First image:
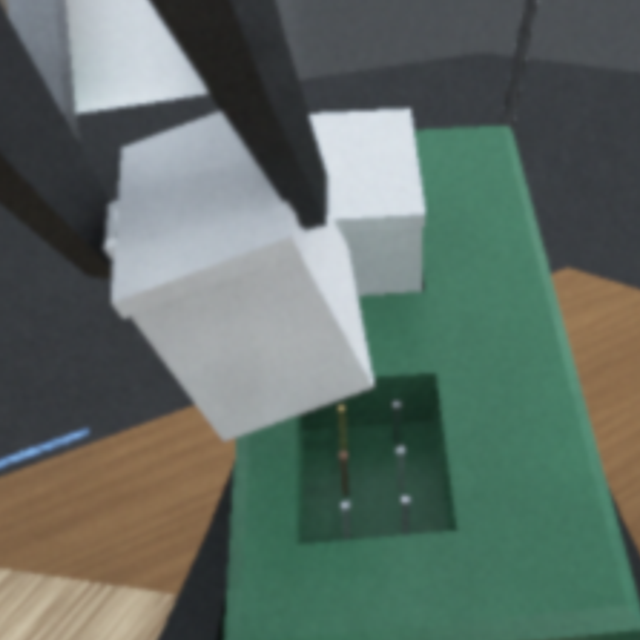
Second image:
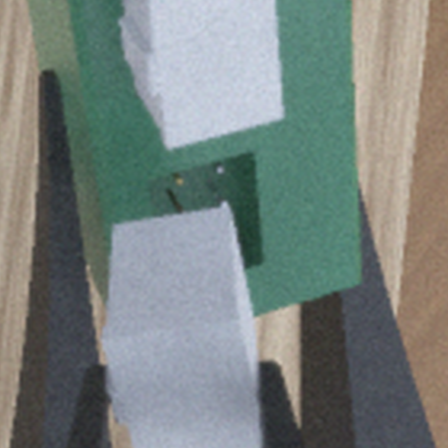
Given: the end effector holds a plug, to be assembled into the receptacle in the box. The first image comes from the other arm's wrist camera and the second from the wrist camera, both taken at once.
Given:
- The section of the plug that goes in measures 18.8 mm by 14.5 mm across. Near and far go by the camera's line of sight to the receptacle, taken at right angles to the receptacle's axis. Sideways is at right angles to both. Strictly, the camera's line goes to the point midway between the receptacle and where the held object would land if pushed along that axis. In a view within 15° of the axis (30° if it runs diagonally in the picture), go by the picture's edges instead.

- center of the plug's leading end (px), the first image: (291, 339)
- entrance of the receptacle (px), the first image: (372, 451)
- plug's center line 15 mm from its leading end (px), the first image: (227, 235)
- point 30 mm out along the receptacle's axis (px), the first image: (363, 235)
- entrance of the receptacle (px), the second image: (208, 223)
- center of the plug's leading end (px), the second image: (185, 272)
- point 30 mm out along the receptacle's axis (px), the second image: (292, 363)
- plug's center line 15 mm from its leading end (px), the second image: (187, 358)
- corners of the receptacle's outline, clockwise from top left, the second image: (148, 179), (254, 150), (264, 263), (163, 294)
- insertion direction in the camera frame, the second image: [-0.34, -0.41, 0.84]
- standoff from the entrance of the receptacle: 13.4 mm
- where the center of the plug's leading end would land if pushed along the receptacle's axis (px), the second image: (154, 215)
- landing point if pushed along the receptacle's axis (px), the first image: (300, 426)
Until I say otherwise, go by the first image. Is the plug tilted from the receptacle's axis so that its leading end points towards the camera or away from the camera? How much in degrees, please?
0°
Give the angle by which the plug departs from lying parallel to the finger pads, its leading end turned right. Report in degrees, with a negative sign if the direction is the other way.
0
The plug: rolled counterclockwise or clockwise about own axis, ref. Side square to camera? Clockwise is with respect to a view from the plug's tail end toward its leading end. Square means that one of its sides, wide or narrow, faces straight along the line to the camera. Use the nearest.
clockwise
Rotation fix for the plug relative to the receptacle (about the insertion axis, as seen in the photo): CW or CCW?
CW
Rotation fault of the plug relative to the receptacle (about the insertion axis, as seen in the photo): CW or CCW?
CCW
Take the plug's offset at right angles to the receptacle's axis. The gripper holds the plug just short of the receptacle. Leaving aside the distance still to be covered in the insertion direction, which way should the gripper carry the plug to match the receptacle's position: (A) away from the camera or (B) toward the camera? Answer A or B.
B
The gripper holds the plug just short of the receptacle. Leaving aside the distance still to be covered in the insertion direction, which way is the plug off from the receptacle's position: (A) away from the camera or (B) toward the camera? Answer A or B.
A
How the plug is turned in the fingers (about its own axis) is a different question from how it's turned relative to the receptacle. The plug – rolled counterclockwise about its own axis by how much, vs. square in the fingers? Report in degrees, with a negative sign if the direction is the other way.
10
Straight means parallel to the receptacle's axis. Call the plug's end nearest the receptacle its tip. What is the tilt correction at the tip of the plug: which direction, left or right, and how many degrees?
Left, 18°
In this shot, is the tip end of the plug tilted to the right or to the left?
It's tilted to the right.
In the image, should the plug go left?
No
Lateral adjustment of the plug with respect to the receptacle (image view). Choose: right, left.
Right
